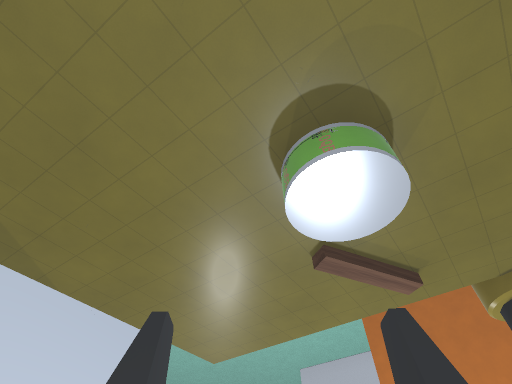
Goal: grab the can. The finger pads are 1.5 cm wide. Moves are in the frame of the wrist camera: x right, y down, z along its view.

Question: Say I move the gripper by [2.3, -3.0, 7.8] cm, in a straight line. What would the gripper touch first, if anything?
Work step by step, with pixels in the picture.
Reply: Path of the gripper's tip: [278, 317] to [304, 225]
Height above the table: 12.7 cm to 4.9 cm
Nothing is in the way.
Answer: Nothing
